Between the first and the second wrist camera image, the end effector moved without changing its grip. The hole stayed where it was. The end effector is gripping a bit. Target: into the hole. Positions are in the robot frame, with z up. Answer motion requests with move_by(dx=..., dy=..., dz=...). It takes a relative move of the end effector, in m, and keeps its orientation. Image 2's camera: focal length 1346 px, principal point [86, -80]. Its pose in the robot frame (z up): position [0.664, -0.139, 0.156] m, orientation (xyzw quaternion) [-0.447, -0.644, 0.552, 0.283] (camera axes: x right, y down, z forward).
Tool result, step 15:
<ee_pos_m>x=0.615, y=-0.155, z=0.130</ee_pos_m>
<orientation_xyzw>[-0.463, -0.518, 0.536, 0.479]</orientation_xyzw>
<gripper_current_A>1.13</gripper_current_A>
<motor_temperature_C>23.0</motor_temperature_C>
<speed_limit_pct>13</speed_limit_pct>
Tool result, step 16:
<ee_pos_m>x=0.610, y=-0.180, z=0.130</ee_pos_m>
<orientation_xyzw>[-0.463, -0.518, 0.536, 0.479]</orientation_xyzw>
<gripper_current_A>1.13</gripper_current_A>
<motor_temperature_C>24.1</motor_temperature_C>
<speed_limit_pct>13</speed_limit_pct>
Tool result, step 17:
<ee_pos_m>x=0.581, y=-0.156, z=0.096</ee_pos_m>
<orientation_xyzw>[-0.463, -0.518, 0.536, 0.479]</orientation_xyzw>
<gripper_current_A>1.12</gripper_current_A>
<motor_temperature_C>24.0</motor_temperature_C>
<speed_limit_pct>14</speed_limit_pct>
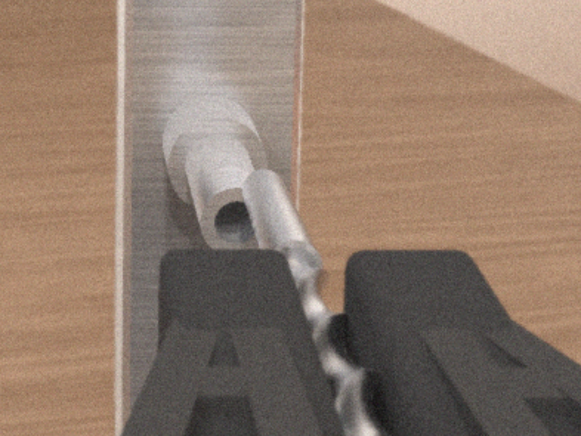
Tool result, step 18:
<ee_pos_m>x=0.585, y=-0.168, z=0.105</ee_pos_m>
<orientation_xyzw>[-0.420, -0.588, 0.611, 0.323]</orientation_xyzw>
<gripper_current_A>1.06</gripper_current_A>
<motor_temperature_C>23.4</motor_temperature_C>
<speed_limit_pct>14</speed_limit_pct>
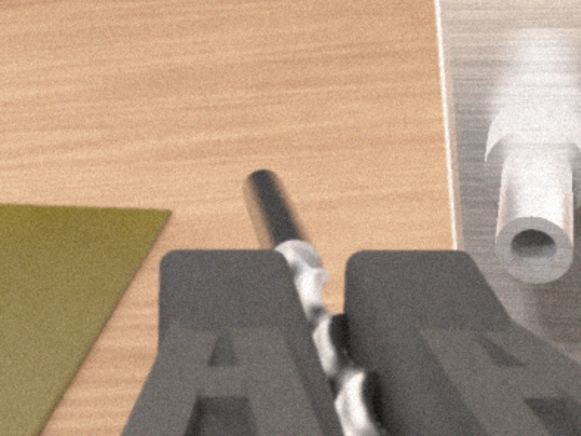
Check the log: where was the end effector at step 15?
x=0.615, y=-0.155, z=0.130
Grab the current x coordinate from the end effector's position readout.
0.585
